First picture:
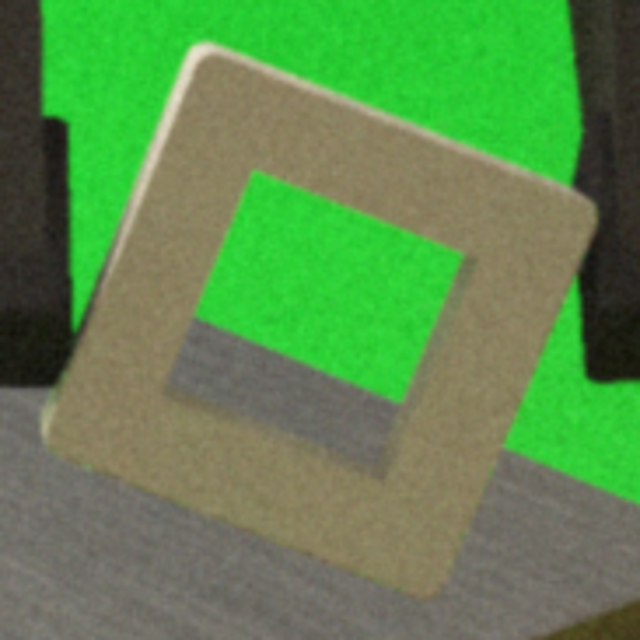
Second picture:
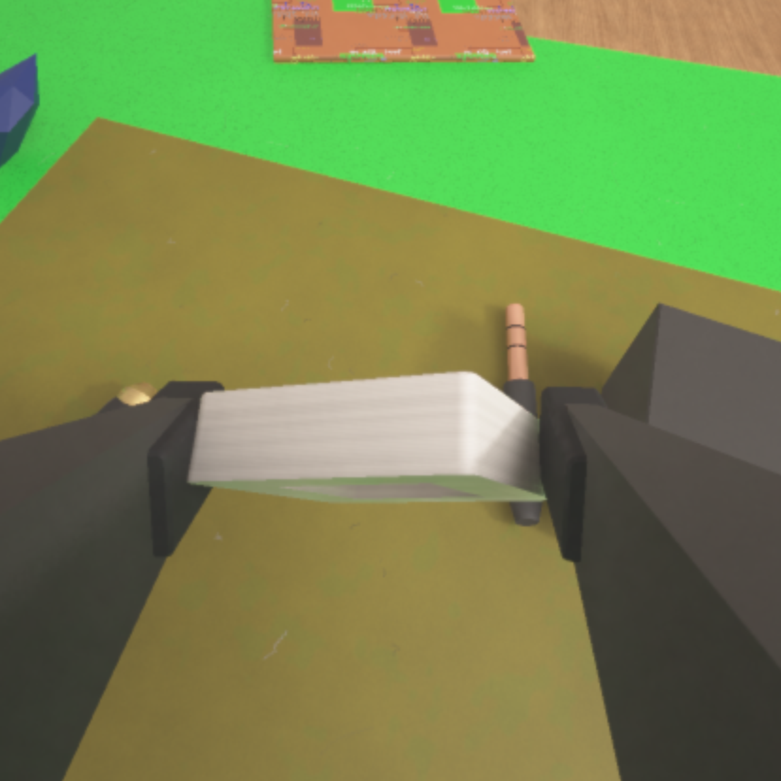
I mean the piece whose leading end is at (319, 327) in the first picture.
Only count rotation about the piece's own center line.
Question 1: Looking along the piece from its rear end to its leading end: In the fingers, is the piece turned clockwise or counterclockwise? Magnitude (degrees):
22.2° counterclockwise
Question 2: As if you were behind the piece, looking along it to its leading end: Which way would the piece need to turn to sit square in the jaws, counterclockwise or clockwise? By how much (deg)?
22.2° clockwise
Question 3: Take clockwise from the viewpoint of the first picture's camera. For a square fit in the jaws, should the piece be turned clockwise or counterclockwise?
Counterclockwise
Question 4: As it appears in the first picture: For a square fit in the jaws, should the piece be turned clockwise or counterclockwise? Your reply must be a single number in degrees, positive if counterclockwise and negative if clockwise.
22.2
